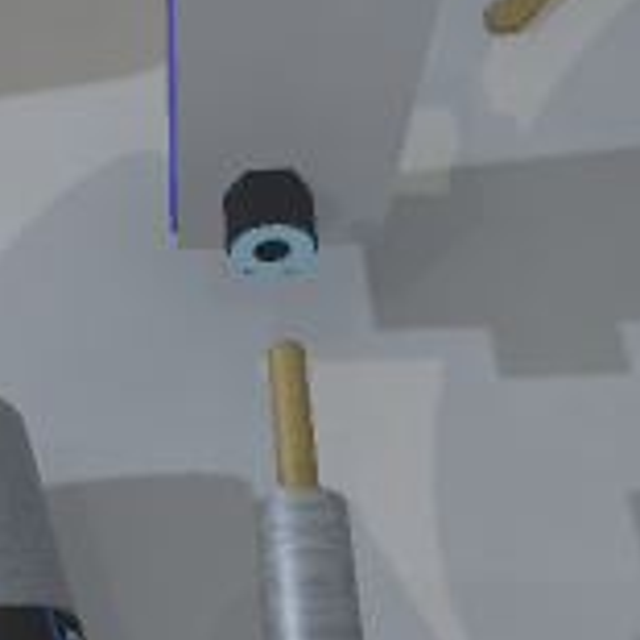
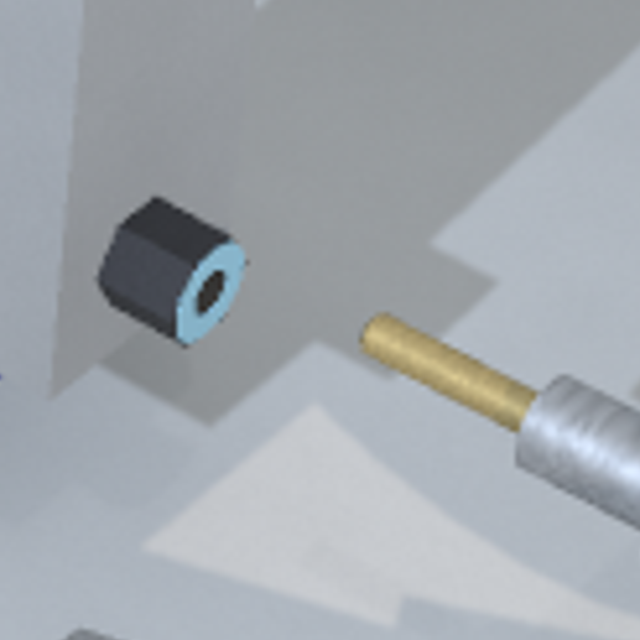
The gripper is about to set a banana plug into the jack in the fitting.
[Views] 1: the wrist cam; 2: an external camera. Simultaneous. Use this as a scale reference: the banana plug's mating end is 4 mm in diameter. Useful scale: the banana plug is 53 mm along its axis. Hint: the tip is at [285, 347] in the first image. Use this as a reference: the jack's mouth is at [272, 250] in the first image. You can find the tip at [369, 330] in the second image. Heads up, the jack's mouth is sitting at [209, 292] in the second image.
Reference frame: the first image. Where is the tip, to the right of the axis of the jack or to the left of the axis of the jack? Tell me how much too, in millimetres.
Right, 1 mm
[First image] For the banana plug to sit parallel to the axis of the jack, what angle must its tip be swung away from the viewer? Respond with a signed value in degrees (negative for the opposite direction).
-1
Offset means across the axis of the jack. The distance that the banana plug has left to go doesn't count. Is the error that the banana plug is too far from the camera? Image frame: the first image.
No
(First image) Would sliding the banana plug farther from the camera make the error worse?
No
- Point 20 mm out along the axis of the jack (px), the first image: [284, 400]
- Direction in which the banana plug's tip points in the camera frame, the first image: [0.00, -0.83, 0.56]
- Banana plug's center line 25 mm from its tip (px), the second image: [614, 458]
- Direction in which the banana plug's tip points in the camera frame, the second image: [-0.74, -0.42, 0.52]
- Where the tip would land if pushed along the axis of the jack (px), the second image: [214, 245]
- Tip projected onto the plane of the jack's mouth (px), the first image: [274, 222]
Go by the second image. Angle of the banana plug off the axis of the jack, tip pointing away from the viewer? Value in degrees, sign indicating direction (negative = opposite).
1
